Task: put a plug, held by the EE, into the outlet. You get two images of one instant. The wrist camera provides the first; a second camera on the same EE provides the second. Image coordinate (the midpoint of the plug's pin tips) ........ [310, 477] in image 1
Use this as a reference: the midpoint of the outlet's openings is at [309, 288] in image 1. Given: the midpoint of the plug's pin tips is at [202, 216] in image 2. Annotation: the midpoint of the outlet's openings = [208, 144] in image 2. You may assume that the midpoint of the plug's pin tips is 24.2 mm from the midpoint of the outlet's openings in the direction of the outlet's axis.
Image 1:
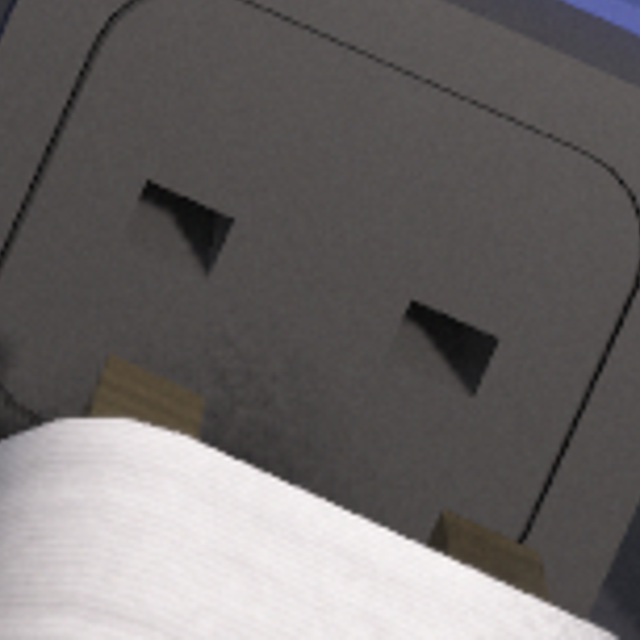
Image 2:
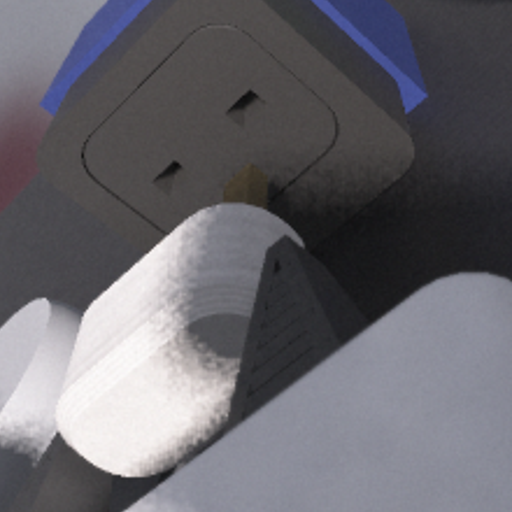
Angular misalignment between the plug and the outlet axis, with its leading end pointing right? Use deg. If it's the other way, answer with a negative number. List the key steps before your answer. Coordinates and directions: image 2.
Leading end at [202, 216]
30 mm back along its center line: [185, 340]
If it were straight, that would be at [183, 335]
The difference has a component of 3.0 px right
At about 7.02 px/mm, that's 3.0 / 7.02 = 0.4 mm
Its rear end leans asin(0.4 / 30) = 1° that way, so its leading end points left
Final answer: -1
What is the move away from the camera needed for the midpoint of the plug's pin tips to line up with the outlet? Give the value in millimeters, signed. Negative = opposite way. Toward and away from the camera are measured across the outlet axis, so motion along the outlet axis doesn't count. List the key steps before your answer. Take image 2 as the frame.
Image 2: leading end at [202, 216], outlet at [208, 144]
Image 1: leading end at [310, 477], outlet at [309, 288]
Let g be the gap along the axis, d the offset away from image 2's camera, and s the offset to the right in image 2
s ≈ 1.2 mm
In image 2 it looks 12.5 mm out along the axis: 0.5 g + 0.87 d - 0.01 s = 12.5
In image 1 it looks -0.3 mm across the axis (right is positive): -0.99 d + 0.14 s = -0.3
Solving: g = 24.2 mm, d = 0.5 mm
Final answer: -0.5
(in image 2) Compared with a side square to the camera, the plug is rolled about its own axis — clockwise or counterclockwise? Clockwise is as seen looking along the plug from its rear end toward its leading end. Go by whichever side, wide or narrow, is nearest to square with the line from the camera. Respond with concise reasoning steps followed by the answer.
Across its leading end, its midline runs from [194, 210] to [211, 223]
Square to the camera, that would run from [191, 215] to [214, 218]
So it's rolled about 35° clockwise
Final answer: clockwise
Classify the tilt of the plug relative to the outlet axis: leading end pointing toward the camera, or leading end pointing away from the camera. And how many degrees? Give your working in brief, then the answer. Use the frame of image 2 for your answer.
If it were straight, the plug would be seen about 35° from end-on
It's seen about 36° from end-on
Its rear end leans 36 - 35 = 1° away from the camera, so its leading end points toward the camera
Final answer: 1° toward
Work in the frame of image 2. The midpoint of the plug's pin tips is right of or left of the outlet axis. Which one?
right
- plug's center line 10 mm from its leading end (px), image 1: [307, 580]
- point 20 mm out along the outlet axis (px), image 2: [198, 200]
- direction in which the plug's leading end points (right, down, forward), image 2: [0.01, -0.49, 0.87]
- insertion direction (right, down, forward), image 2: [0.02, -0.46, 0.89]
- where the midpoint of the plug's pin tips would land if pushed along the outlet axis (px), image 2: [214, 147]
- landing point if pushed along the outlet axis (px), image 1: [306, 305]
